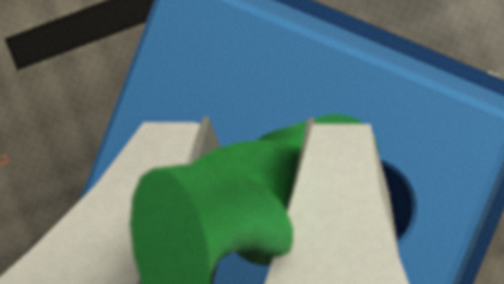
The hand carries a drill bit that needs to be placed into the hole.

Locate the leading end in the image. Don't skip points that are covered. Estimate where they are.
(337, 155)

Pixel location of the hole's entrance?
(366, 207)

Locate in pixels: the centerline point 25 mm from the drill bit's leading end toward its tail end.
(310, 170)

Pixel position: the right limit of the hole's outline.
(412, 207)

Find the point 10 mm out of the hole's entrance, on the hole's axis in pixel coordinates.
(355, 215)

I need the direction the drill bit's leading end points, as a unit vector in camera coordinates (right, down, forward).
[-0.04, -0.11, 0.99]

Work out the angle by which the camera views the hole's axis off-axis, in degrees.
11

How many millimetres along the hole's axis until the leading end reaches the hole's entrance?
Unclear from nearly end-on: about 14 to 35 mm. A look from the side would settle it.

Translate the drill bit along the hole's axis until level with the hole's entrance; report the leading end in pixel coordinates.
(365, 144)

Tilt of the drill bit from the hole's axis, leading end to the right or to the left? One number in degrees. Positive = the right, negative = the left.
-3

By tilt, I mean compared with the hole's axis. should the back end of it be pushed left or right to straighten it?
left

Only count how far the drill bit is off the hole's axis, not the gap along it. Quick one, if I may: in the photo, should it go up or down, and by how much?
Down, 10 mm

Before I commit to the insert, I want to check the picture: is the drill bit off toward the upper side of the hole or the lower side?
It's off toward the upper side in the picture.
